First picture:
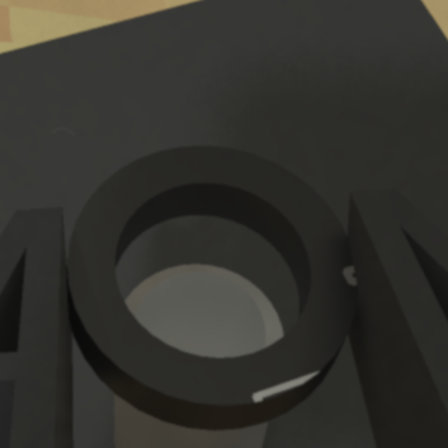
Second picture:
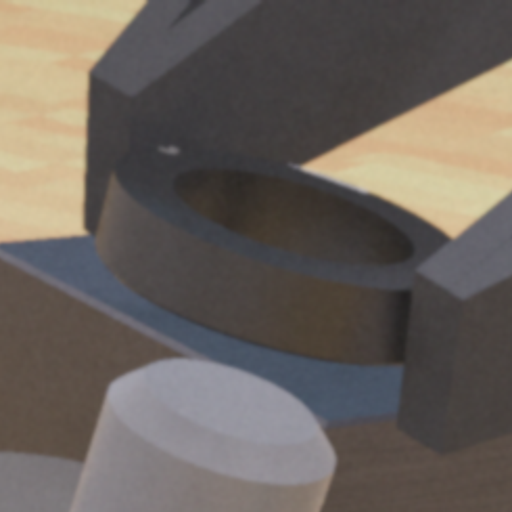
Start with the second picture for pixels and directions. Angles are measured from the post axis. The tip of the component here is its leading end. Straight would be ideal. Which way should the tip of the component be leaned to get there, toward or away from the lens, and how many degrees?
Away from the lens, 2°
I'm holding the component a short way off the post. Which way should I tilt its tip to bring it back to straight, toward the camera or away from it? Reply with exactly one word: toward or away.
away
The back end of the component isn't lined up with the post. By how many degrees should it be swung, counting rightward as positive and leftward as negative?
+3°
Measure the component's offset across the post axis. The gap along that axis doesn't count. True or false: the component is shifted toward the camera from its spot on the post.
False
